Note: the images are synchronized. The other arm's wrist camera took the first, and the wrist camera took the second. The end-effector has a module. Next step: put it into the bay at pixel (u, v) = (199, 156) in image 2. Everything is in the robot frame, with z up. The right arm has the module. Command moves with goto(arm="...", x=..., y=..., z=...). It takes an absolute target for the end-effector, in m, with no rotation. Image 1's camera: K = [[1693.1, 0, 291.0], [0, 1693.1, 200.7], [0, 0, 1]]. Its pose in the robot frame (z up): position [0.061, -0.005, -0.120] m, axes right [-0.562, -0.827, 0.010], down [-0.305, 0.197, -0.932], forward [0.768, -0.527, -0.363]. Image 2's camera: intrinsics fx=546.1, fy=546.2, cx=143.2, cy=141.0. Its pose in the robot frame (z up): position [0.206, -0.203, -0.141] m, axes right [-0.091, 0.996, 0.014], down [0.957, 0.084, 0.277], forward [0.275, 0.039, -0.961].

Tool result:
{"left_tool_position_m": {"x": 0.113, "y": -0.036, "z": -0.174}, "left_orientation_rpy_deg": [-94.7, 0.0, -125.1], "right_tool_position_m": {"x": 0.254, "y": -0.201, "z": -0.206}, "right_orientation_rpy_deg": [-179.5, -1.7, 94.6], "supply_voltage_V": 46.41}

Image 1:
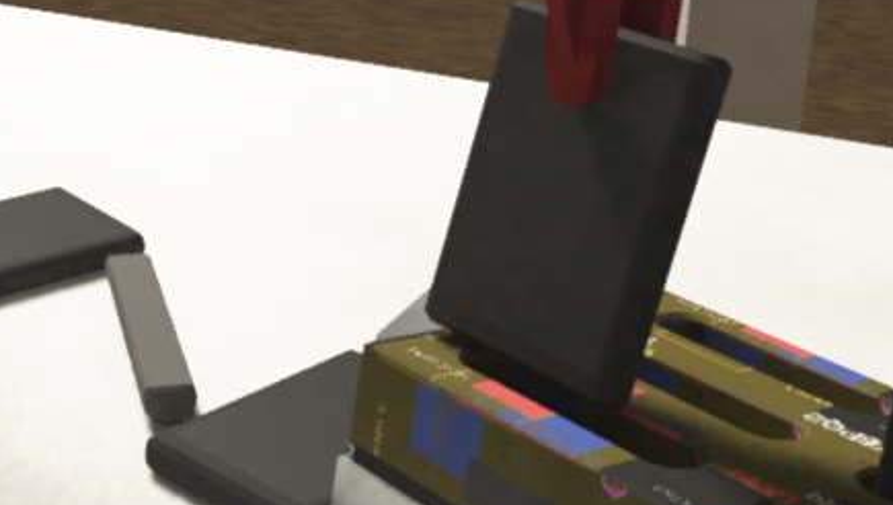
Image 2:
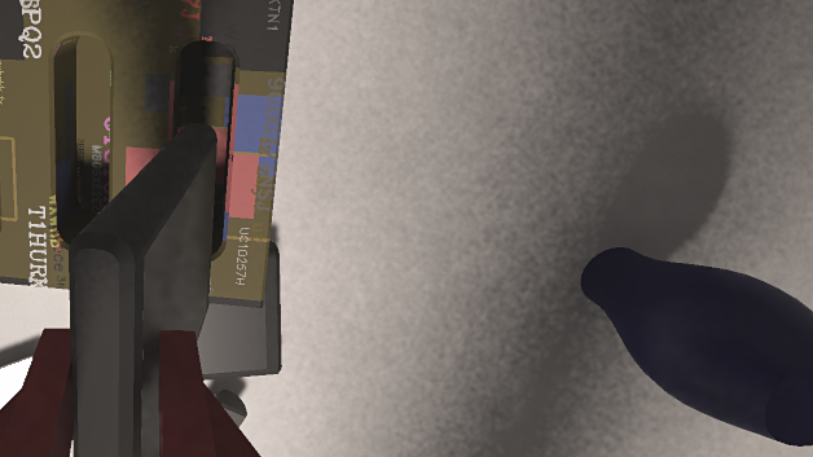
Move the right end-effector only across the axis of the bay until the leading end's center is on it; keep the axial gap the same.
goto(arm="right", x=0.240, y=-0.202, z=-0.206)
